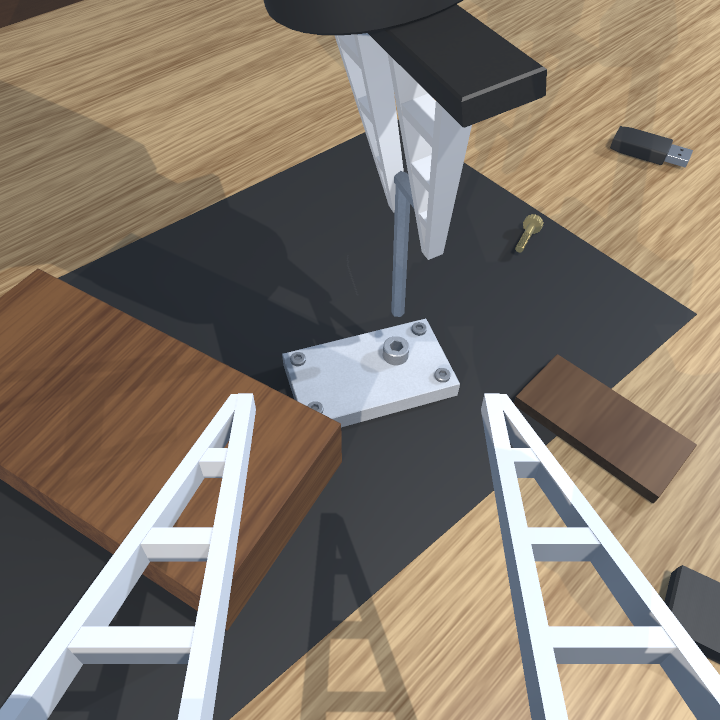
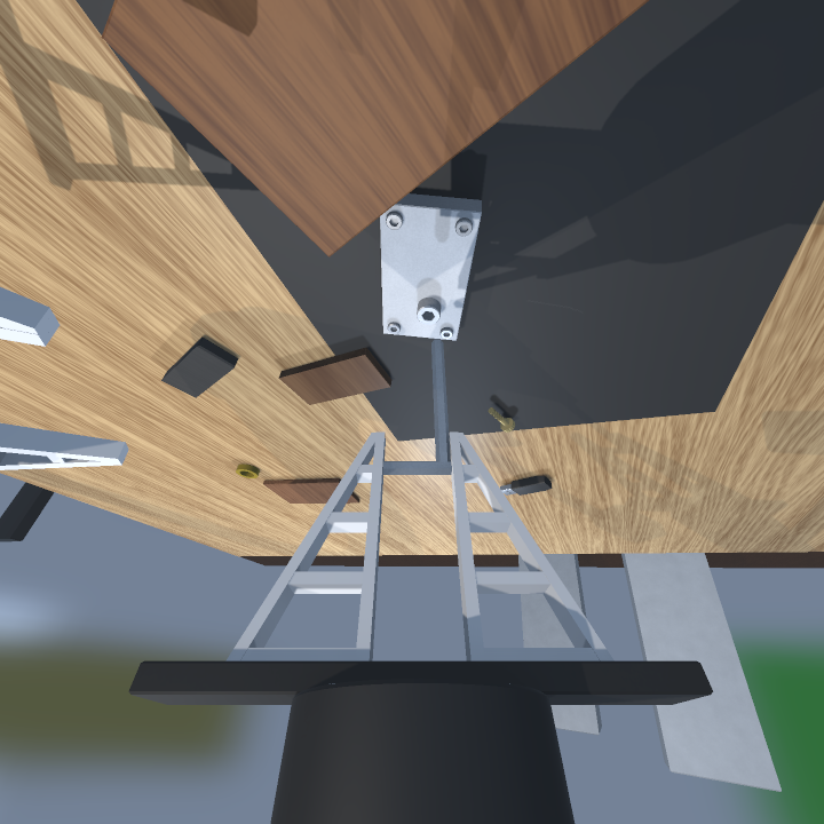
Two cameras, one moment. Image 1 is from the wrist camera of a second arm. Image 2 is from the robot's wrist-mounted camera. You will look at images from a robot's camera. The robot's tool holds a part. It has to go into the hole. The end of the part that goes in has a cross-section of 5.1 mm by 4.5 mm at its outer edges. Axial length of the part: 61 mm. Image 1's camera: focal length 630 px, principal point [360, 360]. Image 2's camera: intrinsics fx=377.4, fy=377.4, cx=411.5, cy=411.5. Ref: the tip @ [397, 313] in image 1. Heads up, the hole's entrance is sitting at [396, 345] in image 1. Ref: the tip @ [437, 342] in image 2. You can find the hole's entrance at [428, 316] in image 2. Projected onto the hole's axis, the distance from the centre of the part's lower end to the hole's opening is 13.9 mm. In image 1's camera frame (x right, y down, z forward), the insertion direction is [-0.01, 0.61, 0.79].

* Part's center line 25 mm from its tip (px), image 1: [400, 263]
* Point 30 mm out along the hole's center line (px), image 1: [401, 294]
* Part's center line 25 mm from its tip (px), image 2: [439, 389]
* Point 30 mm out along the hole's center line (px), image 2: [423, 367]
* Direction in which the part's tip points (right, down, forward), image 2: [0.00, -0.83, 0.55]
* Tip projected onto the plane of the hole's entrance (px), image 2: [439, 320]
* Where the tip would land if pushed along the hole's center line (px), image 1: [395, 335]
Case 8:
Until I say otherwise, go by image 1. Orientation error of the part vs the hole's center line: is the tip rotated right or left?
Right
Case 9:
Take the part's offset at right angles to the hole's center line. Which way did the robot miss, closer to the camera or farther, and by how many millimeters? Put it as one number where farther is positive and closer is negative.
+5.2 mm
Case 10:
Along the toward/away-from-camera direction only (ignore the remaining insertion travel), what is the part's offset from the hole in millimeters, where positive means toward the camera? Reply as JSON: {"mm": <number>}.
{"mm": -5.2}
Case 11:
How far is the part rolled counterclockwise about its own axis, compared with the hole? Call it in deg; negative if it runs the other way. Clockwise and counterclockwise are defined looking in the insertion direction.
2
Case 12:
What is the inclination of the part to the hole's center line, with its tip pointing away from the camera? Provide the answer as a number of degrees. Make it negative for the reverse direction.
-5
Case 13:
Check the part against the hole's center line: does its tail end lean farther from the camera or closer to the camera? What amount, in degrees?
5° farther
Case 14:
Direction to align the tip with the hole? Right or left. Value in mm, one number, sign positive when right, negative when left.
0.6
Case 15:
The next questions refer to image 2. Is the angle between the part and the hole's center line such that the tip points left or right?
Left
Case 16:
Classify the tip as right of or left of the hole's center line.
Right
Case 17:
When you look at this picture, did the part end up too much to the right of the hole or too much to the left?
right
